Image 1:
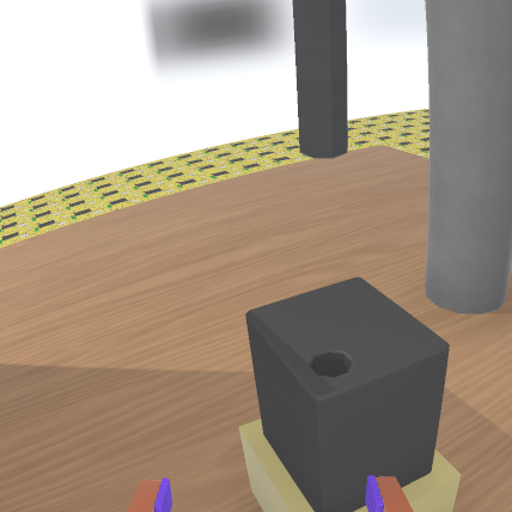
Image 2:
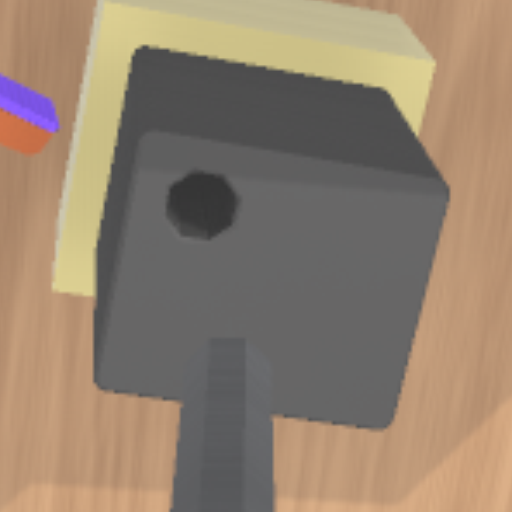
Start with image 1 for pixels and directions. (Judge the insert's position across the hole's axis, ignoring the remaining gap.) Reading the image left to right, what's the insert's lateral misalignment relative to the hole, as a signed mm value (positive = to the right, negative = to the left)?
+0.8 mm
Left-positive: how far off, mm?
-0.8 mm
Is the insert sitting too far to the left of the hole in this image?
No
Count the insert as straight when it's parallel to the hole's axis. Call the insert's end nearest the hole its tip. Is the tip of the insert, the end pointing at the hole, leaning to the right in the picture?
No
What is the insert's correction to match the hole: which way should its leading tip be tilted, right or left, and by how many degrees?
Right, 2.0 degrees
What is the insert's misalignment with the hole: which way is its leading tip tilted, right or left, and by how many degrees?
Left, 2.0 degrees
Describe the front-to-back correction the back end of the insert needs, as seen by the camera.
Leaning away from the camera
